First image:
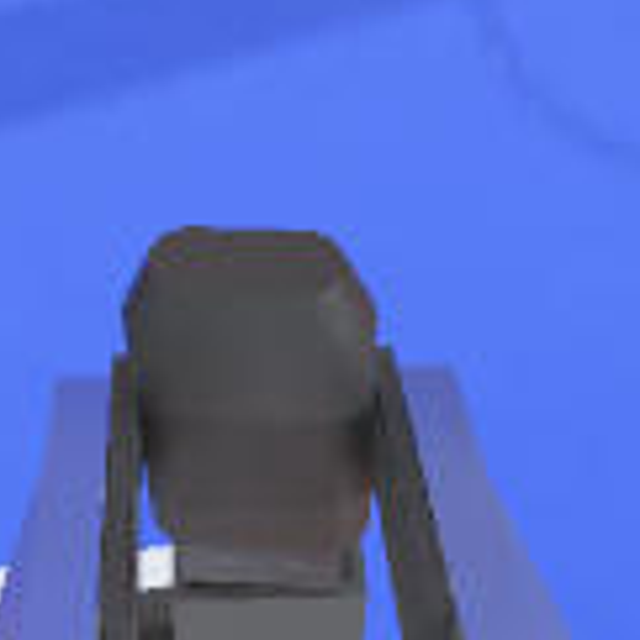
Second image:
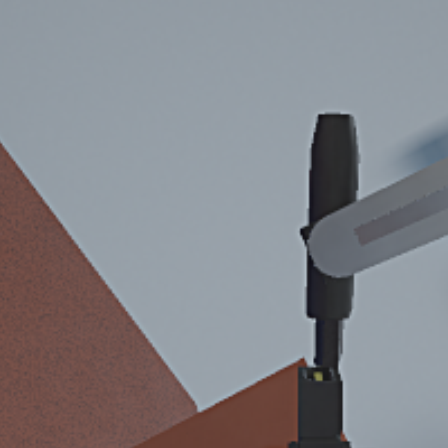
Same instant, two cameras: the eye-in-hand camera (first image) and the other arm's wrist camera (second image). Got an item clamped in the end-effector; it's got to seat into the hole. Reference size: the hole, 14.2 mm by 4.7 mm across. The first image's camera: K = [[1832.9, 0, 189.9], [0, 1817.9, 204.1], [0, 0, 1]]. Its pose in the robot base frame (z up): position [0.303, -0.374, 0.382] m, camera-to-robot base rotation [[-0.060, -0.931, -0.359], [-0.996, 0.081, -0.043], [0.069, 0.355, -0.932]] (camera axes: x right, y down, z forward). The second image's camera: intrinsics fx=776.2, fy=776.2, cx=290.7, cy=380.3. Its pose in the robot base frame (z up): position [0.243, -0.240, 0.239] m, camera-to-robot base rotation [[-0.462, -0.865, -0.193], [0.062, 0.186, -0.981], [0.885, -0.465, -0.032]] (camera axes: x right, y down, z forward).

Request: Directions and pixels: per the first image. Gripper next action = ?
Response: Swing the item's rear end 2 degrees right, pivoting on its leading end. Turn it 7 degrees counterclockwise, as seen from its rear end. Move the item 1.8 mm away from the camera. Then push it straight in.
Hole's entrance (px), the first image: x=267, y=560
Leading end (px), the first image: x=263, y=562
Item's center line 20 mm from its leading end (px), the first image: x=256, y=441
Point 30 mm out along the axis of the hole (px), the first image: x=271, y=361
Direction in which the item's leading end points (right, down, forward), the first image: [0.06, 0.64, 0.77]
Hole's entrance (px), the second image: x=318, y=373
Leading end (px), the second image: x=328, y=360
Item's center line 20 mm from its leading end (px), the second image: x=332, y=253
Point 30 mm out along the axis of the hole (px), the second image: x=318, y=212
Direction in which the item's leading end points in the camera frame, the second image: [-0.02, 0.97, 0.22]
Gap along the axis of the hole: 2.5 mm
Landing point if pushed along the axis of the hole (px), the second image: x=328, y=373
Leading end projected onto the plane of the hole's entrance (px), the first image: x=263, y=577
